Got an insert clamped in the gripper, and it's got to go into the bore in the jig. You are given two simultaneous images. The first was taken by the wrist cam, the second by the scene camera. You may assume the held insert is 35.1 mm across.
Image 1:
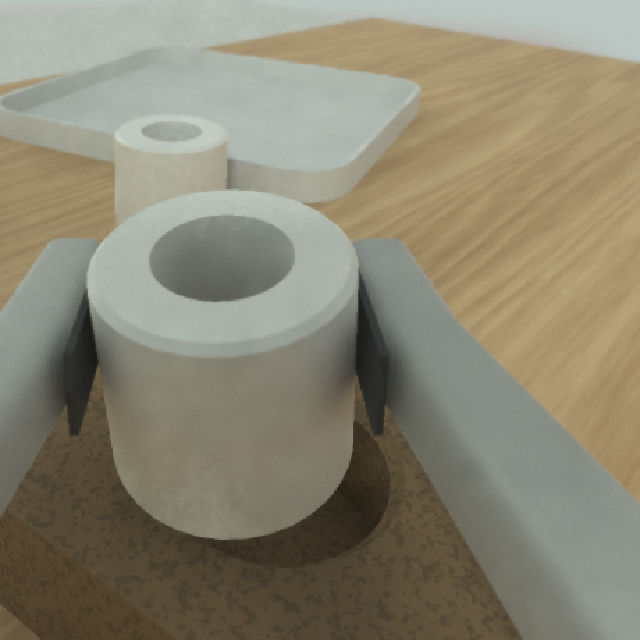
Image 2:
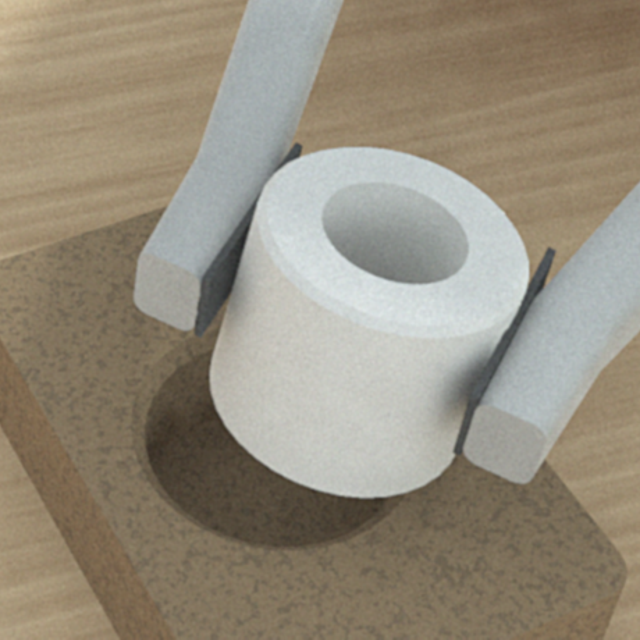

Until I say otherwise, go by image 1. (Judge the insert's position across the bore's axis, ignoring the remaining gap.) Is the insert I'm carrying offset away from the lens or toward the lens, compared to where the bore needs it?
It's offset toward the lens.

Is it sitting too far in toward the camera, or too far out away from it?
Too far in toward the camera

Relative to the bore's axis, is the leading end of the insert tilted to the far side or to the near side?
Far side

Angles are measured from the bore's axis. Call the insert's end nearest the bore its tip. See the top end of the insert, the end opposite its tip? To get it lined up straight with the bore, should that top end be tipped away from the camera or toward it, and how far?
Away from the camera, 7 degrees.

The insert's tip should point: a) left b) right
a

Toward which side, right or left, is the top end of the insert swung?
left
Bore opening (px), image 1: (274, 452)
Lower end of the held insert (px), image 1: (232, 427)
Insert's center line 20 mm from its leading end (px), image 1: (225, 319)
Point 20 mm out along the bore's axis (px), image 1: (281, 342)
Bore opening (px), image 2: (274, 430)
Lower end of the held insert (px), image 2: (336, 396)
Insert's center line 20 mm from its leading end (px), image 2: (373, 291)
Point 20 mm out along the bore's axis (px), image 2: (289, 335)
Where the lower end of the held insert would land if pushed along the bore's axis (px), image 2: (329, 432)
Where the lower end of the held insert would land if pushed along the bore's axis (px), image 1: (230, 469)

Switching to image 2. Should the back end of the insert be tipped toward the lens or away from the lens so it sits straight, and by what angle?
Toward the lens, 5°

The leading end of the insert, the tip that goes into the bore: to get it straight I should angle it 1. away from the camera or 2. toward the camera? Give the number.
1
